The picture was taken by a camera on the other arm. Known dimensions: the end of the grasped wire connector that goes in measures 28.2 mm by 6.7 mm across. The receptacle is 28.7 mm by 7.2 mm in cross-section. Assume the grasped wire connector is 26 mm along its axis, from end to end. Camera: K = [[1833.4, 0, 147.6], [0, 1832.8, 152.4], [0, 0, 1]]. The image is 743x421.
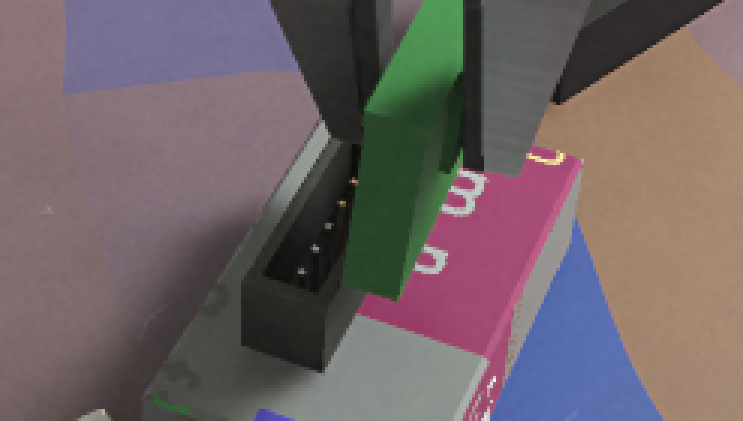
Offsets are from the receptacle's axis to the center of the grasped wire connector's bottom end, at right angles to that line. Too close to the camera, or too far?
Too close.

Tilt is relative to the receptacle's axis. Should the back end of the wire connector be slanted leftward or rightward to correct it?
It should be slanted leftward.

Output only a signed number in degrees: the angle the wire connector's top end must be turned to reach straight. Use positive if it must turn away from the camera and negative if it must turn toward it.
-3.2

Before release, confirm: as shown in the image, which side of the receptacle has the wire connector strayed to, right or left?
Right

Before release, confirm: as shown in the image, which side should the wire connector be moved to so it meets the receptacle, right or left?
Left

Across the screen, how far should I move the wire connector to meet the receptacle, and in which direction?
8 mm to the left

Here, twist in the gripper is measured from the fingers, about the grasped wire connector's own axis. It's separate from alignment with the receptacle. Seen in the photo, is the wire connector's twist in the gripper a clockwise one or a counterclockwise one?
It's a clockwise twist.

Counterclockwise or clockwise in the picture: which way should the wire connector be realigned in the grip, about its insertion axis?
counterclockwise

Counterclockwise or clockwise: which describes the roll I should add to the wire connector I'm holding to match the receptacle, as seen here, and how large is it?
Clockwise, 3.1°.

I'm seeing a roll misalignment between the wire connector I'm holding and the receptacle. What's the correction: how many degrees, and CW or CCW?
3.1° CW
